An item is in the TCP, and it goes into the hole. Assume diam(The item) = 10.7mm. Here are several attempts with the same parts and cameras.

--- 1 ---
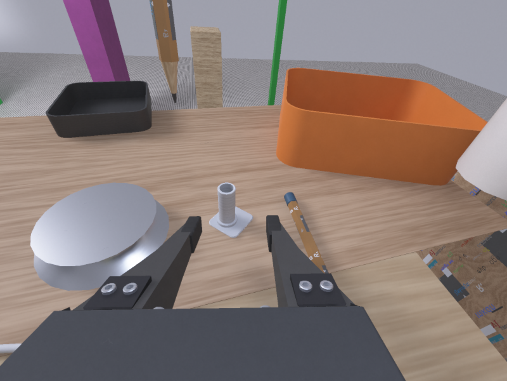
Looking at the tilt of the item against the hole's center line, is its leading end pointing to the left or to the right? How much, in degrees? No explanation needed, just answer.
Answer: 0°

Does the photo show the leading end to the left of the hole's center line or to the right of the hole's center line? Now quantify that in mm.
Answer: Left, 30.0 mm

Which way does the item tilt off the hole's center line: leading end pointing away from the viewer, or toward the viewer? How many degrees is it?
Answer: Toward, 2°
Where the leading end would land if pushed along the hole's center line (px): [188, 184]
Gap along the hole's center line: 66.1 mm

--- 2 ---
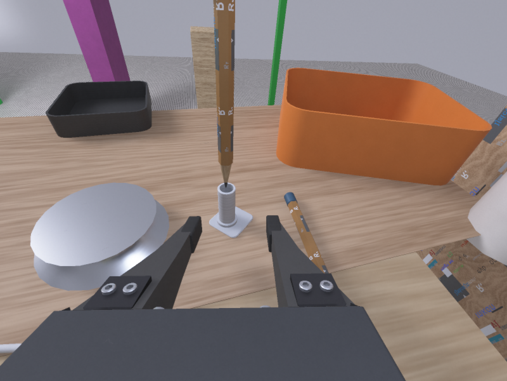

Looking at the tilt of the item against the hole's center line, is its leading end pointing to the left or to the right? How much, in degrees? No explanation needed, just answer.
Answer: 0°

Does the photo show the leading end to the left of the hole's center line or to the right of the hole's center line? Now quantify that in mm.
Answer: Left, 0.6 mm

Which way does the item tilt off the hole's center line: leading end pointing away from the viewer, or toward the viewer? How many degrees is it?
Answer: Toward, 3°
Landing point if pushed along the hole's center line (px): [225, 190]
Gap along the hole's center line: 3.0 mm

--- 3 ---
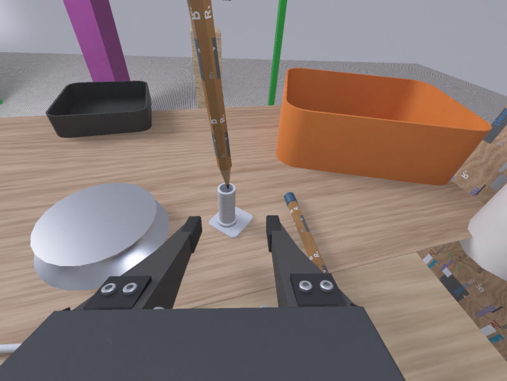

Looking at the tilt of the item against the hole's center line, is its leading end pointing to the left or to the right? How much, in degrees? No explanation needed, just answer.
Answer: Right, 6°

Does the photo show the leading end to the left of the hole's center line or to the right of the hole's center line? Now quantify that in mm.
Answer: Right, 1.3 mm

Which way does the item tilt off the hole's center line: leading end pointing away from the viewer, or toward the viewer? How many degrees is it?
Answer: Away, 3°
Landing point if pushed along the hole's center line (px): [228, 189]
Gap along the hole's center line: 1.1 mm
